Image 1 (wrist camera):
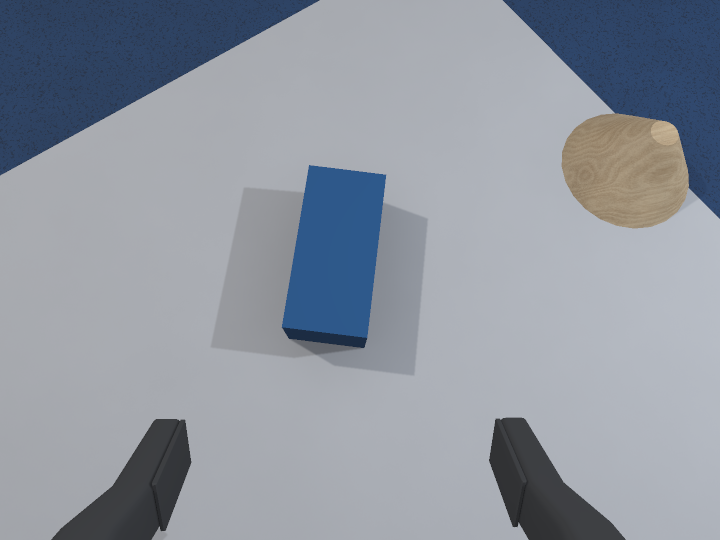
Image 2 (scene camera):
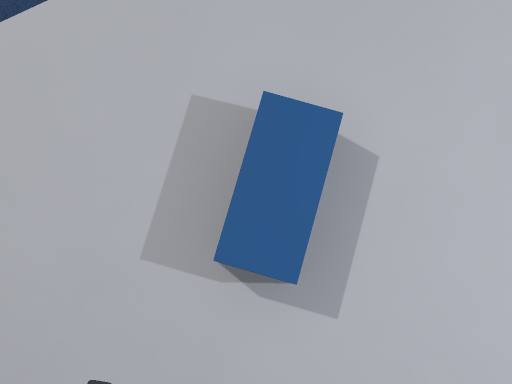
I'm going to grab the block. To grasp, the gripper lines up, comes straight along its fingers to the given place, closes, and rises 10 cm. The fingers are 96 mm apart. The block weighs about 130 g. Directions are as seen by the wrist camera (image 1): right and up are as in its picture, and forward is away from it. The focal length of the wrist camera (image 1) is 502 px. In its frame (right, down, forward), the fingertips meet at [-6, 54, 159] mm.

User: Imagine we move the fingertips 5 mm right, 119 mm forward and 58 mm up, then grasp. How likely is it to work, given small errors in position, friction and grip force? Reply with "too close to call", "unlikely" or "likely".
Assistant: likely
